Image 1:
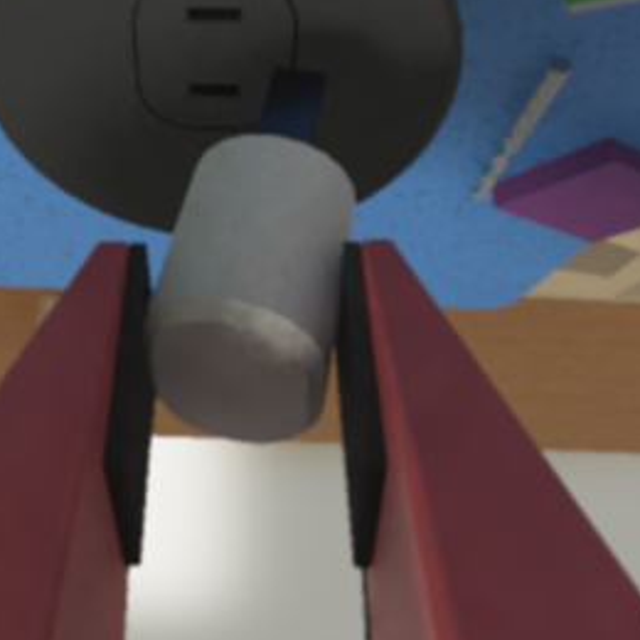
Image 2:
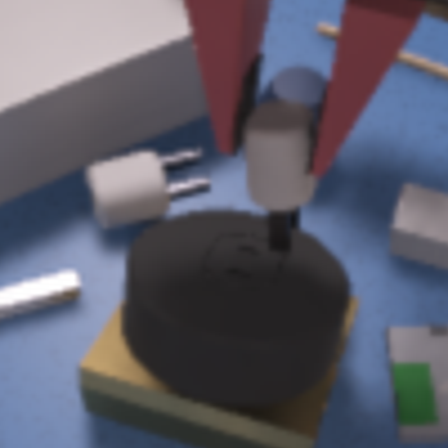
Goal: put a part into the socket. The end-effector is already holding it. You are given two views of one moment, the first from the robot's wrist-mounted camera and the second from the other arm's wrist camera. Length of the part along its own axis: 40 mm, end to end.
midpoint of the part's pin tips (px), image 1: [299, 111]
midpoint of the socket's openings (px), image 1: [214, 55]
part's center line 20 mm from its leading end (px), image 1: [269, 231]
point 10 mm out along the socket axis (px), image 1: [212, 103]
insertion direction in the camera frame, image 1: [0.02, -0.64, 0.77]
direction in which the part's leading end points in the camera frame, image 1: [0.23, -0.65, 0.72]
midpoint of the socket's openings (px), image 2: [243, 259]
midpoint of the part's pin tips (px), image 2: [285, 239]
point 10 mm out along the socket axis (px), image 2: [248, 232]
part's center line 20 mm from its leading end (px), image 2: [282, 178]
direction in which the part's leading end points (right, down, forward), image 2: [0.08, 0.79, 0.61]
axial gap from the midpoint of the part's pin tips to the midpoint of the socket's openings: 11.2 mm
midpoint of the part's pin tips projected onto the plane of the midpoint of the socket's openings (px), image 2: [279, 270]
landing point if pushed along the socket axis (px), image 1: [296, 57]
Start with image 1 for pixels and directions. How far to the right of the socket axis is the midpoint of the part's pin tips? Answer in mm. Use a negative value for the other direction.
10.9
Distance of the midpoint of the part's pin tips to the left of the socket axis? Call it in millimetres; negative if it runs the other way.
-10.9
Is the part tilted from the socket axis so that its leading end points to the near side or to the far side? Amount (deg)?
2 degrees to the near side
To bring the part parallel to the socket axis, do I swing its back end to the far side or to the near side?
near side
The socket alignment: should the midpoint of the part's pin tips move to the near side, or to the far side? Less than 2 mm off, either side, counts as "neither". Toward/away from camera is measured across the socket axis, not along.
neither
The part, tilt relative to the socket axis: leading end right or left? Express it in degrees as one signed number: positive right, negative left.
12
